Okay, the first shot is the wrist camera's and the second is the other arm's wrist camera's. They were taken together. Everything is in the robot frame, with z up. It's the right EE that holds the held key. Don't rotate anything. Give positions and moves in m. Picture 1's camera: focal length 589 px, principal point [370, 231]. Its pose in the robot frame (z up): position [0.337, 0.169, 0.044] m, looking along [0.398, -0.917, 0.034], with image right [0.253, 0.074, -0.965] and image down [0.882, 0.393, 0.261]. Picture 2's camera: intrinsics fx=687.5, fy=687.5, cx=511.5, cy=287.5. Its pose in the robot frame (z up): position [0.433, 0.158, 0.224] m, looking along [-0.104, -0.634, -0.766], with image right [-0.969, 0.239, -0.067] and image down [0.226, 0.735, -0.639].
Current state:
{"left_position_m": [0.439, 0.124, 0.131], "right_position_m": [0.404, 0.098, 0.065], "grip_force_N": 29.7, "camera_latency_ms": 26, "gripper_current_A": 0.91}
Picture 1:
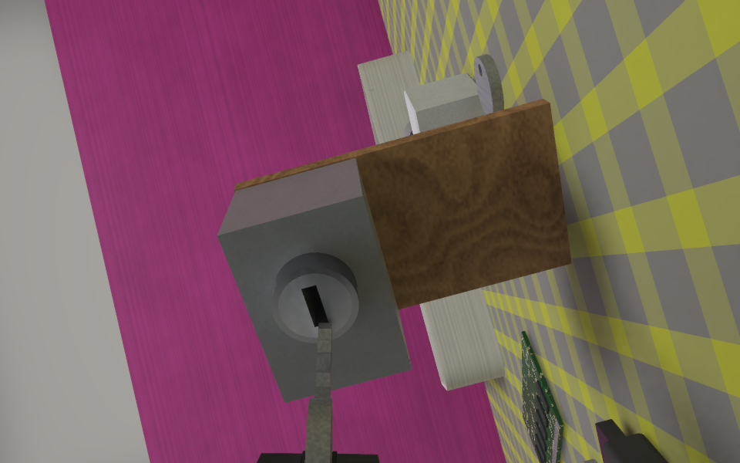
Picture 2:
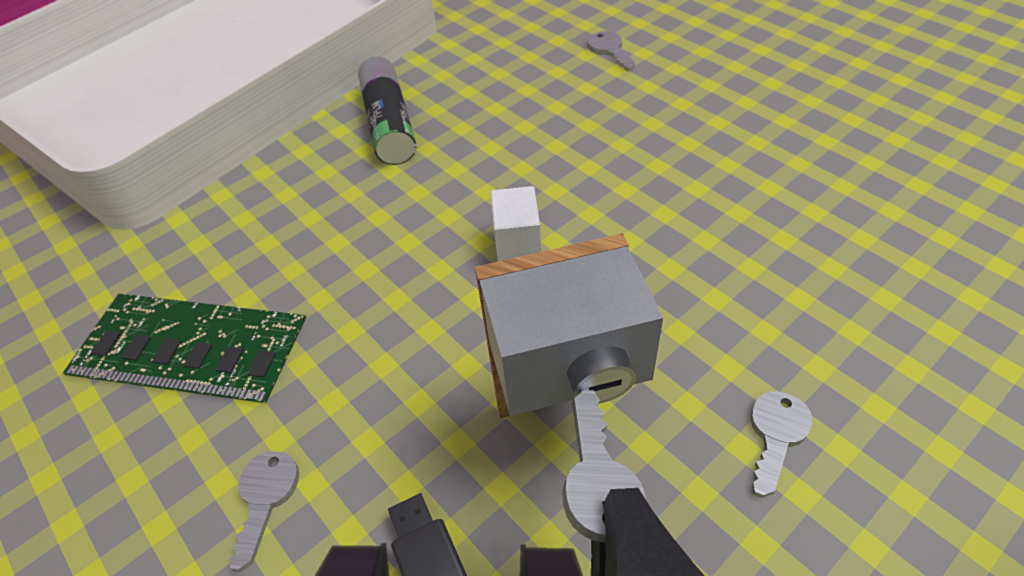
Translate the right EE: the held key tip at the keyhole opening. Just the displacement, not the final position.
[-0.005, 0.000, 0.001]
